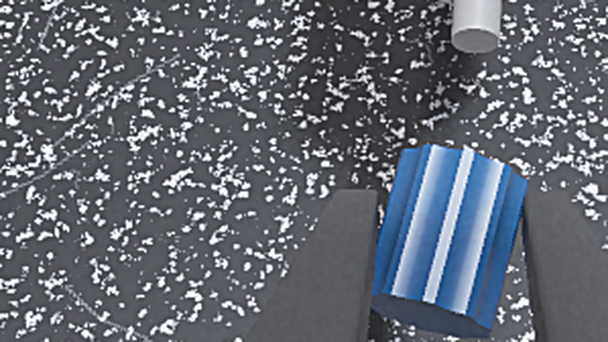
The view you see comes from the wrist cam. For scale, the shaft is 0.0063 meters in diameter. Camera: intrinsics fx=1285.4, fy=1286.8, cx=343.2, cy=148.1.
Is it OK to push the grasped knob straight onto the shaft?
Not yet. Tilt the grasped knob's back end 11.1° right and 6.3° to the near side, pivoting on its leading end. Shift the grasped knob 3.6 mm to the near side. Then guide it straight on.
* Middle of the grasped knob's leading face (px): (464, 172)
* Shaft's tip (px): (475, 41)
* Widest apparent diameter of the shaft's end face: 48 px
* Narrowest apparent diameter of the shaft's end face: 25 px
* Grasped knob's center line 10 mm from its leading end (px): (444, 246)
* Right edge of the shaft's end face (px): (499, 42)
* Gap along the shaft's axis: 17.1 mm
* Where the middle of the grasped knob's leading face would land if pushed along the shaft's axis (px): (470, 54)
